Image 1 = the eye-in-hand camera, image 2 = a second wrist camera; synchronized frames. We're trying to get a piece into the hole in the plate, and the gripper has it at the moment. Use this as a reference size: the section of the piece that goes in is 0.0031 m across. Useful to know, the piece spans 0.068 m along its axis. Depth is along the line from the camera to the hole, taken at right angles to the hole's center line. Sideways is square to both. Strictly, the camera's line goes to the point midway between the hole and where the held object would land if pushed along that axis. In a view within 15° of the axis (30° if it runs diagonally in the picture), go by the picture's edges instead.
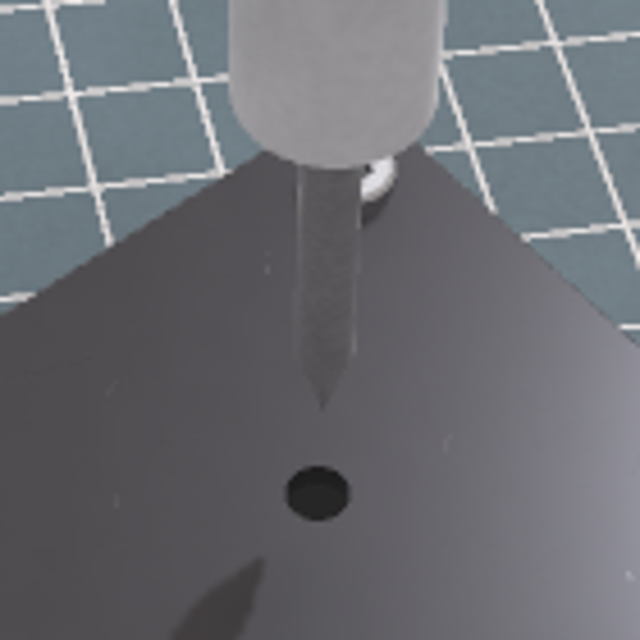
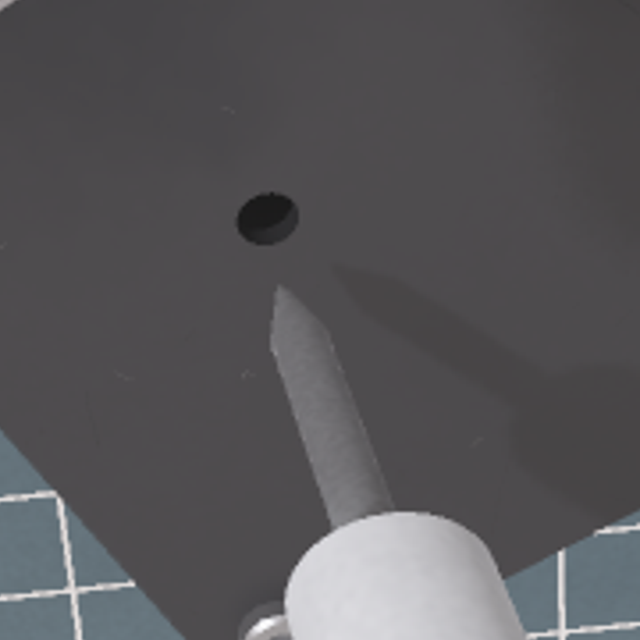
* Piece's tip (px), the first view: (321, 405)
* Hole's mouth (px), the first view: (317, 493)
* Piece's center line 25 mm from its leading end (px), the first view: (334, 64)
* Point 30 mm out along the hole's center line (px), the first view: (336, 114)
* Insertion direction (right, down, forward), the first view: [-0.02, 0.45, 0.89]
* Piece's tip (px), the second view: (280, 288)
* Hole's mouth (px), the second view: (267, 219)
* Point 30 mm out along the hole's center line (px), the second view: (410, 583)
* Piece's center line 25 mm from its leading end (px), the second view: (399, 617)
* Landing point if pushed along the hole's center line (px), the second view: (254, 218)
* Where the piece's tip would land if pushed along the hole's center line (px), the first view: (318, 481)

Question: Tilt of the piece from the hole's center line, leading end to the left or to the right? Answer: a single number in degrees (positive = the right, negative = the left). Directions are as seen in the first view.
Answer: 0

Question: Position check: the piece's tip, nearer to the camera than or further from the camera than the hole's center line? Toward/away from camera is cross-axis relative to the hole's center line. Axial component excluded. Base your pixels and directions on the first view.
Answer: Further

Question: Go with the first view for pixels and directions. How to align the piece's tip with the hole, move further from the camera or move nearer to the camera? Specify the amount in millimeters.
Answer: Nearer, 0.8 mm

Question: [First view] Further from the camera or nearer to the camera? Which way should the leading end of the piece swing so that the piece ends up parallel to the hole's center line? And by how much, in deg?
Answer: Further, 1 degree

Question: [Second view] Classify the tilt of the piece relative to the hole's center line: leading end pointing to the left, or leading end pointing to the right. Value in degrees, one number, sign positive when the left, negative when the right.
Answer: -1
